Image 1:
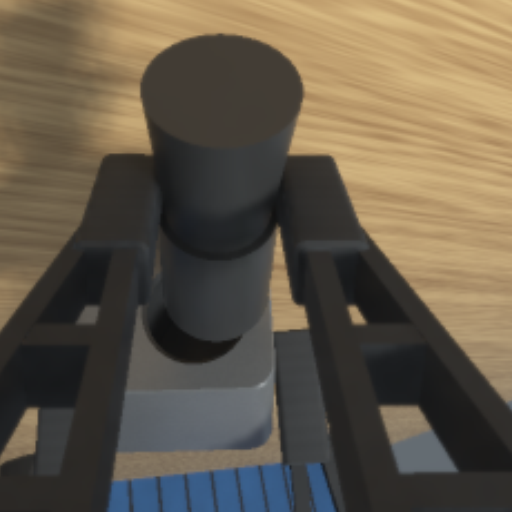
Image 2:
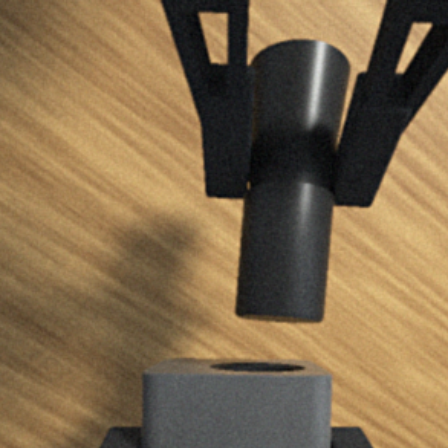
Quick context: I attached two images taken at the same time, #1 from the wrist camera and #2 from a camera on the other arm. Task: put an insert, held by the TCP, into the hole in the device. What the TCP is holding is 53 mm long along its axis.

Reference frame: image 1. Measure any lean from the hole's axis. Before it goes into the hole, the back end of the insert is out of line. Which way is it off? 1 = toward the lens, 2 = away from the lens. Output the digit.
2
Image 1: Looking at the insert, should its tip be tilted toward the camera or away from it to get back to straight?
away
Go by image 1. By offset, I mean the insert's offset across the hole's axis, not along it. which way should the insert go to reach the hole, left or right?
left
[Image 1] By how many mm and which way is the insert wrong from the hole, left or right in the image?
4 mm right
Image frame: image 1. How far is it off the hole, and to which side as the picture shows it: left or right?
4 mm to the right
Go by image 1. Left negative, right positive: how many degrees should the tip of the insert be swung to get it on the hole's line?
4°
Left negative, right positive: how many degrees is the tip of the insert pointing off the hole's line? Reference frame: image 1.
-4°
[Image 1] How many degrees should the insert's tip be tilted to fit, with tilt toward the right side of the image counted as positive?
4°
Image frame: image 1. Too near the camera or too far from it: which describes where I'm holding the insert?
Too near the camera.
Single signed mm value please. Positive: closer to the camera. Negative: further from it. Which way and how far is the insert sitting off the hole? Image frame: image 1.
3
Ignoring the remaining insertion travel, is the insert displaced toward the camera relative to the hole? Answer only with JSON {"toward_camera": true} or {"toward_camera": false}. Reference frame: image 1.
{"toward_camera": true}
